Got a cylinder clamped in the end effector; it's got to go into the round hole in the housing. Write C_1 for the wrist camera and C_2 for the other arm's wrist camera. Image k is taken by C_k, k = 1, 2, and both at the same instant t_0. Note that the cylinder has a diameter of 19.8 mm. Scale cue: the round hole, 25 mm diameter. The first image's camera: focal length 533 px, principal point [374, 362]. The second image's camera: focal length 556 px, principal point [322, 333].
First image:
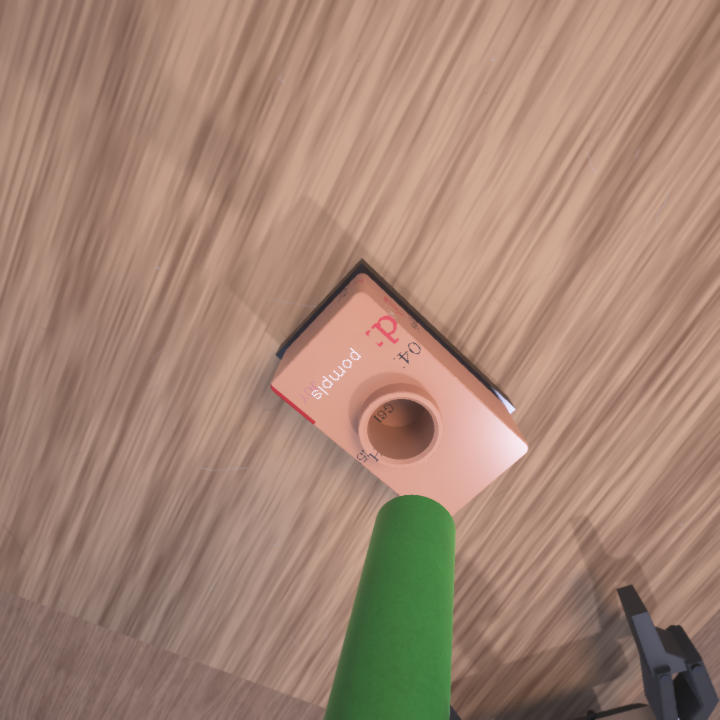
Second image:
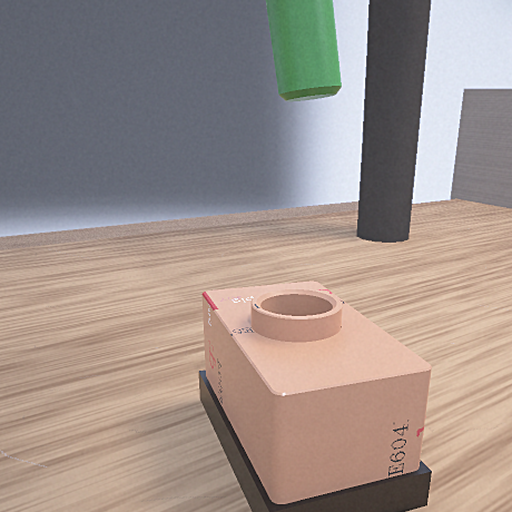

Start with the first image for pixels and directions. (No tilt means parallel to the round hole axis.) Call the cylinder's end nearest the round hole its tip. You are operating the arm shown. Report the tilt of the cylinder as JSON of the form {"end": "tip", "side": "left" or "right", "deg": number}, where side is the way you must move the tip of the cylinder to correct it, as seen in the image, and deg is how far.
{"end": "tip", "side": "left", "deg": 9.8}
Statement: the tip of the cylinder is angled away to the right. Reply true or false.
true
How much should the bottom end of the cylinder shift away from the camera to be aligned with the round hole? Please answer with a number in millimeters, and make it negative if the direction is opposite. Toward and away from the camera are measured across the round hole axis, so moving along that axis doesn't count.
+8
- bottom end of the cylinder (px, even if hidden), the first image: [415, 524]
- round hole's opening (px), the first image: [401, 431]
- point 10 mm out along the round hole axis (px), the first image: [402, 444]
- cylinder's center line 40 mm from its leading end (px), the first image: [395, 663]
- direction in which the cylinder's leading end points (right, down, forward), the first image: [0.16, -0.34, 0.93]
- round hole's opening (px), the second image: [296, 301]
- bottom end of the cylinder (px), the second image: [311, 97]
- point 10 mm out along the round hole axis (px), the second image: [297, 273]
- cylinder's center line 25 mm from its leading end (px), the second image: [300, 7]
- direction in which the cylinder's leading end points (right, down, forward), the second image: [0.12, 0.94, 0.33]
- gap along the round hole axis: 65 mm
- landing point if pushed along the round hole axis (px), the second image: [305, 295]
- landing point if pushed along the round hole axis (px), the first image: [400, 412]
